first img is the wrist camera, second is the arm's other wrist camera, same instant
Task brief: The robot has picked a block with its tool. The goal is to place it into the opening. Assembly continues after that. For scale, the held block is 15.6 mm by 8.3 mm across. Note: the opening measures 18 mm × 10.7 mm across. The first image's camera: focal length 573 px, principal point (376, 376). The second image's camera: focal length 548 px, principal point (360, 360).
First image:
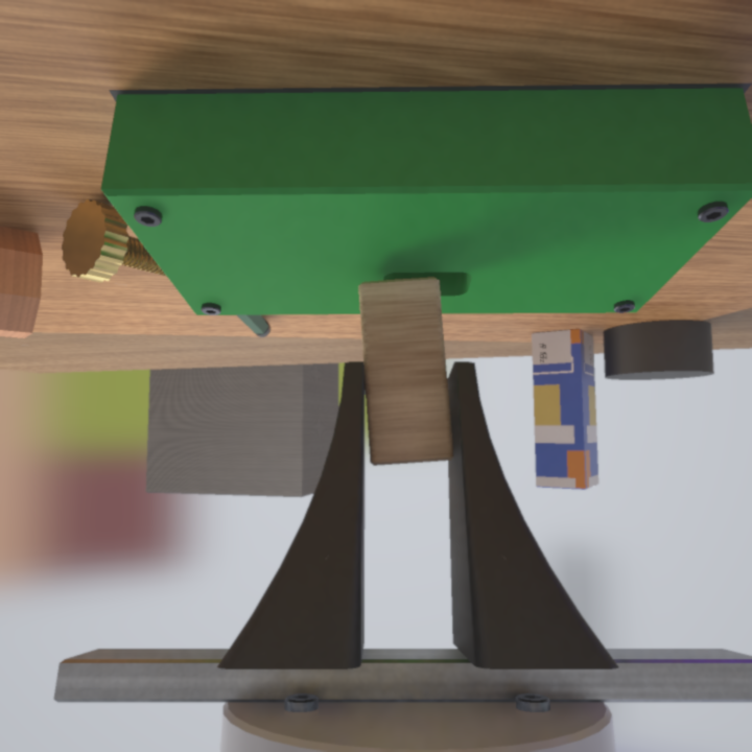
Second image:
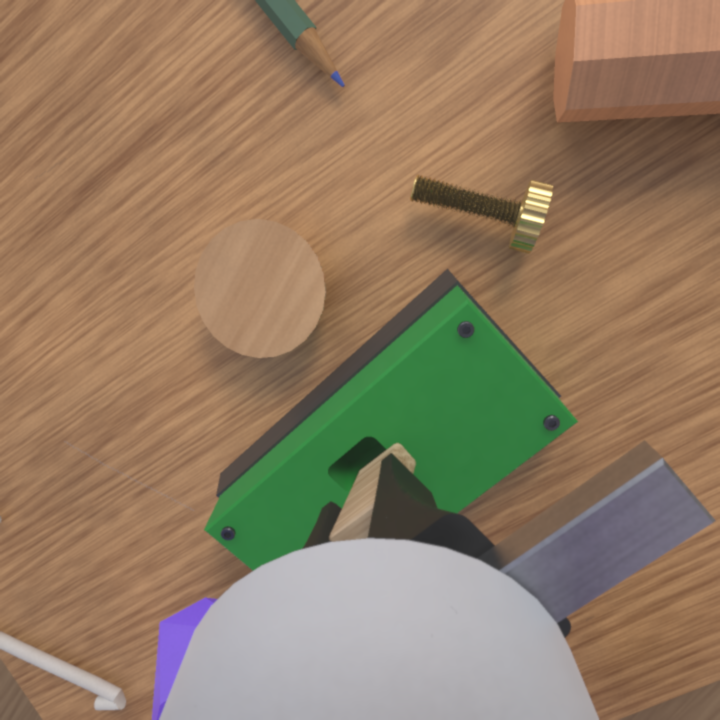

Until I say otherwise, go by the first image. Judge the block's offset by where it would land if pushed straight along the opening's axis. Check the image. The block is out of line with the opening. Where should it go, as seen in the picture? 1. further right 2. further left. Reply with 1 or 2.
1
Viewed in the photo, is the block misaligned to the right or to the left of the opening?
Left
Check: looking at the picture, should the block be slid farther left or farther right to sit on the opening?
Farther right
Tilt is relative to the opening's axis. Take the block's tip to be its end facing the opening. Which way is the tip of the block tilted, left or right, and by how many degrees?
Left, 3.1 degrees
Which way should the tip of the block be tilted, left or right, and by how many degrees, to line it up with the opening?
Right, 3.1 degrees
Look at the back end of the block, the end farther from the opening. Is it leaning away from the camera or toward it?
Away
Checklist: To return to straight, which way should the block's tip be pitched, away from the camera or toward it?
The tip should be pitched 10.6° away from the camera.
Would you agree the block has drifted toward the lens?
Yes
